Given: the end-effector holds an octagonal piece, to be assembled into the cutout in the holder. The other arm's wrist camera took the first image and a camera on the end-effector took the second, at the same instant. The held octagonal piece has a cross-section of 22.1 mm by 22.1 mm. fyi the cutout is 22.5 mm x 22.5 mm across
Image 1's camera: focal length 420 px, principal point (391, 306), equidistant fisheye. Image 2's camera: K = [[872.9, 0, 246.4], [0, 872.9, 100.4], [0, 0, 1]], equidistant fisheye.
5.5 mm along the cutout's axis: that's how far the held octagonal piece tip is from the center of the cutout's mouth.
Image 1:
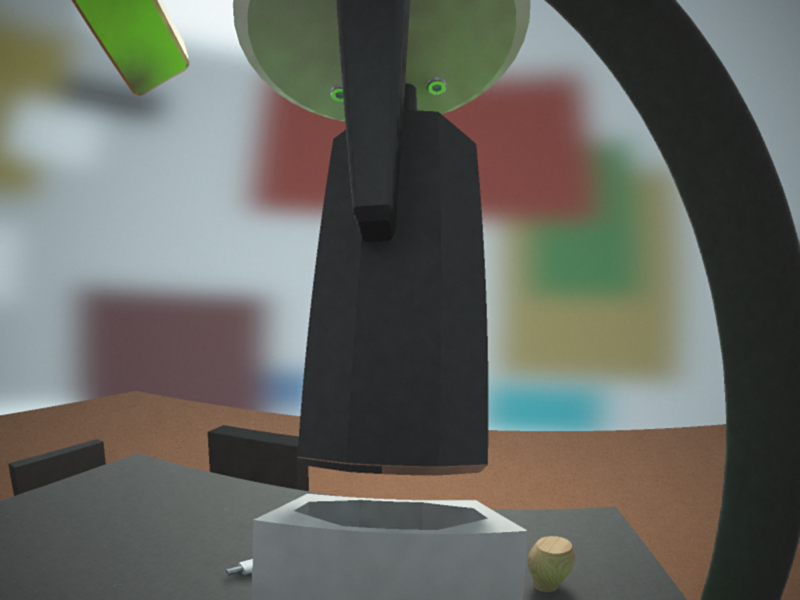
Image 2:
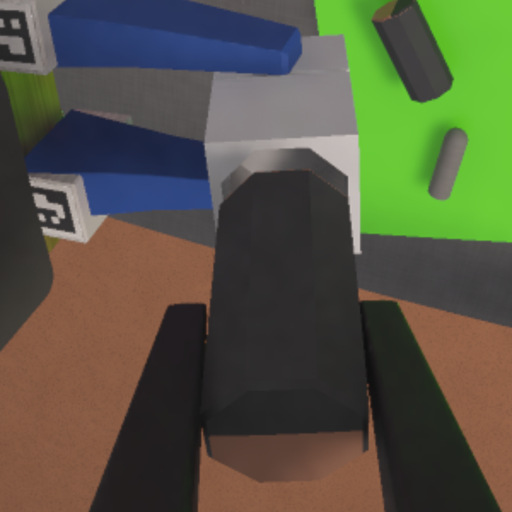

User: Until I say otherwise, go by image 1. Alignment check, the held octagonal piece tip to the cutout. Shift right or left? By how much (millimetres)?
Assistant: 0 mm

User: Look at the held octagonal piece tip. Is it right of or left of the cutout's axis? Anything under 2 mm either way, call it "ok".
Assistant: ok

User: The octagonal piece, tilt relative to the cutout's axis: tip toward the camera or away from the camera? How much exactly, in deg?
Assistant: 0.0°

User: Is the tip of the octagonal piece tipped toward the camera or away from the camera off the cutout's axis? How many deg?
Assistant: 0.0°

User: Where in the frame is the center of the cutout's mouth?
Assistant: (391, 512)

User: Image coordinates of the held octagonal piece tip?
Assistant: (392, 469)

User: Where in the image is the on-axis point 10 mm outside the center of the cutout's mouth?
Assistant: (394, 434)

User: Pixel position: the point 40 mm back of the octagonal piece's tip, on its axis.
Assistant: (403, 193)

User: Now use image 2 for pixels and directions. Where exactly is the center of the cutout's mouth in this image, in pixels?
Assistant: (285, 201)

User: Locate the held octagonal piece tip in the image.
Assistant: (285, 219)

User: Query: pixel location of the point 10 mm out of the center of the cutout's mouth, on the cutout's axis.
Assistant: (286, 236)

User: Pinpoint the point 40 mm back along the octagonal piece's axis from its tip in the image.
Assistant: (285, 394)

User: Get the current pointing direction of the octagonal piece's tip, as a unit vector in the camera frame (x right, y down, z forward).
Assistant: [0.03, -0.50, 0.86]

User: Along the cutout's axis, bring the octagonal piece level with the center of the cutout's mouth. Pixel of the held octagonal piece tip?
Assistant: (285, 200)

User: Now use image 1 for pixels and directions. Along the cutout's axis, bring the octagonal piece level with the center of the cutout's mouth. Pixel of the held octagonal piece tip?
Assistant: (390, 512)
